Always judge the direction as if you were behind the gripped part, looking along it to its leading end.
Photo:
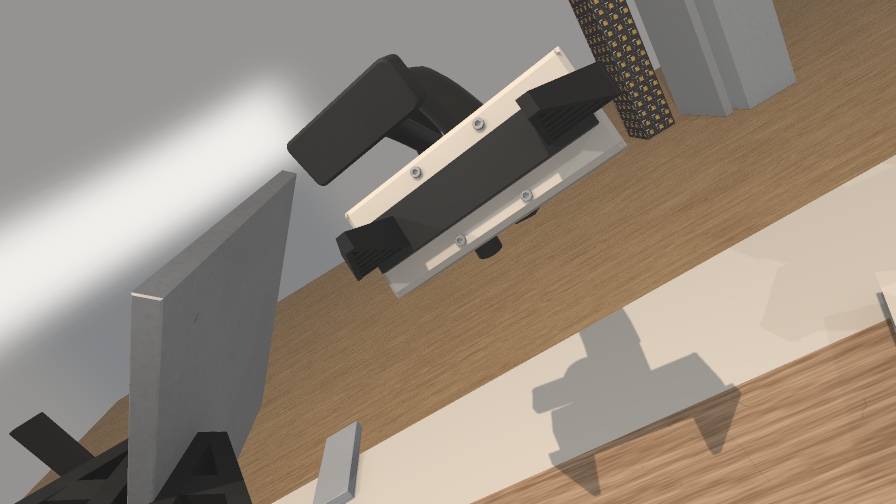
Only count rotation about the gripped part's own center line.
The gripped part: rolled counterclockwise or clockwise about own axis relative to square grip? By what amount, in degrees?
14 degrees clockwise

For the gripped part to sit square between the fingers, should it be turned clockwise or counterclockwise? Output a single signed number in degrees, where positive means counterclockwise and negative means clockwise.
14
